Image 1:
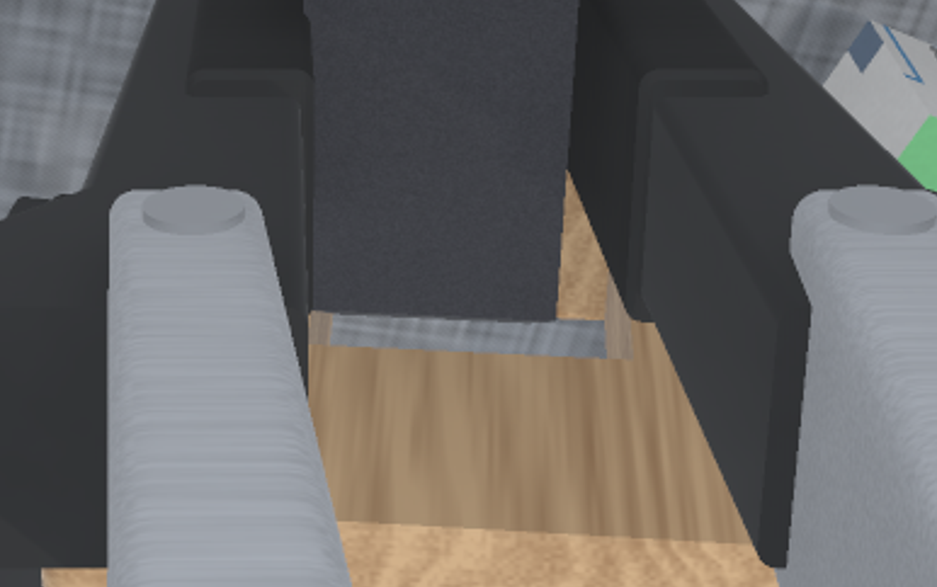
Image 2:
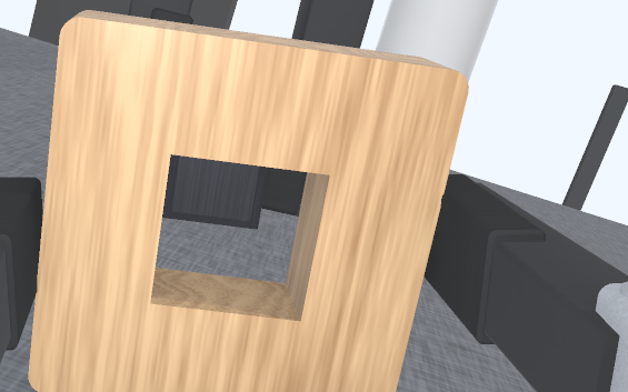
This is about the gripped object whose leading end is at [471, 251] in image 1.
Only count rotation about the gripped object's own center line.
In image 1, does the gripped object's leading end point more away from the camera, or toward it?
Toward
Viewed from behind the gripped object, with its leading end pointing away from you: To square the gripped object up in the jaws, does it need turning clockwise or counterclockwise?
Counterclockwise
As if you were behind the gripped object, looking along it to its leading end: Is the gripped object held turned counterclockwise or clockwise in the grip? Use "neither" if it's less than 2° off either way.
Clockwise
